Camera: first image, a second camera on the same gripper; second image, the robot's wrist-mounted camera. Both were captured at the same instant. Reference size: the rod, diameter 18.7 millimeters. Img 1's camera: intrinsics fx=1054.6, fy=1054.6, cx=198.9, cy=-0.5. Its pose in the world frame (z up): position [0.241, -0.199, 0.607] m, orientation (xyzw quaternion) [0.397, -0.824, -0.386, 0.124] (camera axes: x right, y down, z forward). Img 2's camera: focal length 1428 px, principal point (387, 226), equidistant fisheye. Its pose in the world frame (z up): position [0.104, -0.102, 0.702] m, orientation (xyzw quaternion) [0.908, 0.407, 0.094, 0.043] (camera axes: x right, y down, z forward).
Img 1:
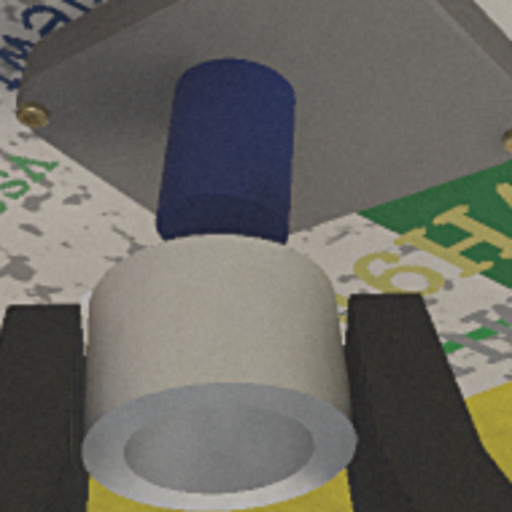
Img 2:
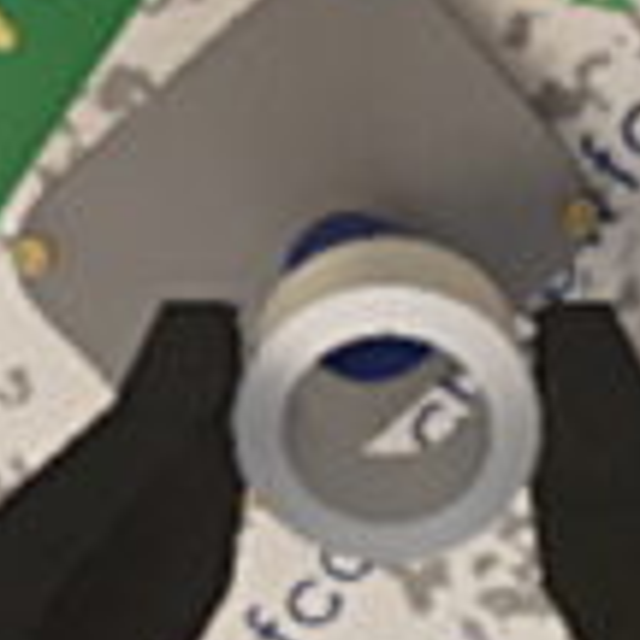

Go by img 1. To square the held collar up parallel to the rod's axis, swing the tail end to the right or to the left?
left
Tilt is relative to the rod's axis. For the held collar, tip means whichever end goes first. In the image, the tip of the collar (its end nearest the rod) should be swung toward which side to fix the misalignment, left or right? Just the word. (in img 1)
right
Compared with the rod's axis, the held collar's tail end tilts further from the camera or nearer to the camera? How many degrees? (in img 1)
nearer, 6°
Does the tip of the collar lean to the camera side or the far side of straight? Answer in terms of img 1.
It leans to the far side, by 6°.
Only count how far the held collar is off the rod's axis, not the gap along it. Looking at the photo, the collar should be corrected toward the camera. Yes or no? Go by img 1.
No
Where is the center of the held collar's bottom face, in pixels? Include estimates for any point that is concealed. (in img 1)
(212, 307)
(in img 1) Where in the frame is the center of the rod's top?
(221, 230)
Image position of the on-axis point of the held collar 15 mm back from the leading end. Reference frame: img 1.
(217, 419)
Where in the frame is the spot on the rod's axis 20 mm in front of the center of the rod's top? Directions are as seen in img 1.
(207, 369)
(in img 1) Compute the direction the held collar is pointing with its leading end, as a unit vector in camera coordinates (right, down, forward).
[-0.03, -0.66, 0.75]
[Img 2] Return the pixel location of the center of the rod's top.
(371, 311)
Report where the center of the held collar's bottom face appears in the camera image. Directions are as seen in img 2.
(387, 367)
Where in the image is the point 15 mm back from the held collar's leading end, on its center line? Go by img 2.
(387, 417)
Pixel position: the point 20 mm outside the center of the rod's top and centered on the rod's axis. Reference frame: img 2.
(394, 350)
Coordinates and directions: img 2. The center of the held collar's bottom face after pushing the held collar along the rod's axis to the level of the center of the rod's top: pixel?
(372, 341)
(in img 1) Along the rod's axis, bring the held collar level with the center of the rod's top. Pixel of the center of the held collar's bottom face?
(221, 215)
